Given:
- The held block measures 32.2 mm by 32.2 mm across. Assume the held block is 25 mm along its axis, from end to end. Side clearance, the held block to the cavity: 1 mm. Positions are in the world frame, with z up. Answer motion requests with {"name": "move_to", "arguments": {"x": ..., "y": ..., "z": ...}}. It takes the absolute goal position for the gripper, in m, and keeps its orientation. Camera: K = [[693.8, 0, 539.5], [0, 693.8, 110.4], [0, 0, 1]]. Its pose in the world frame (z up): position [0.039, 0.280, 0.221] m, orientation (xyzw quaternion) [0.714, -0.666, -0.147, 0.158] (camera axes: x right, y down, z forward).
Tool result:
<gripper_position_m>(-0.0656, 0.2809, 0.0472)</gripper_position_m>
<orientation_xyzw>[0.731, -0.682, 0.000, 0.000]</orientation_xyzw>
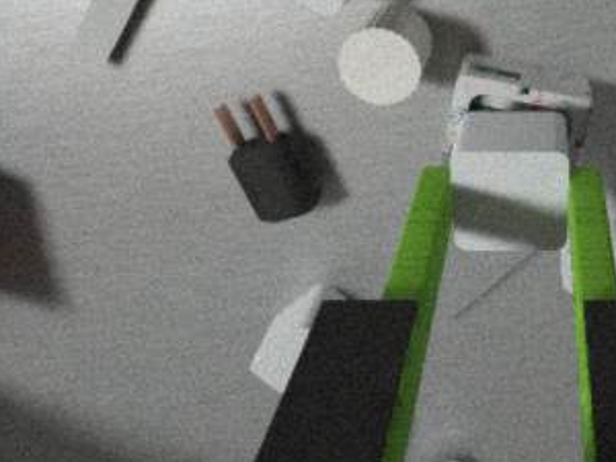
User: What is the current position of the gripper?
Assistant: (-0.0656, 0.2809, 0.0472)
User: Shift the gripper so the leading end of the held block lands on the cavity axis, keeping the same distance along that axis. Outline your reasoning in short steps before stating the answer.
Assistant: Now at (-0.0656, 0.2809, 0.0472)
Move by (-0.0023, 0.0004, 0.0000)
x: -0.0656 - 0.0023 = -0.0679
y: 0.2809 + 0.0004 = 0.2813
z: 0.0472 + 0.0000 = 0.0472
Final answer: {"name": "move_to", "arguments": {"x": -0.0679, "y": 0.2813, "z": 0.0472}}
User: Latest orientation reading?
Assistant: [0.731, -0.682, 0.000, 0.000]
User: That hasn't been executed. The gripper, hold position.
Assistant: {"name": "move_to", "arguments": {"x": -0.0656, "y": 0.2809, "z": 0.0472}}
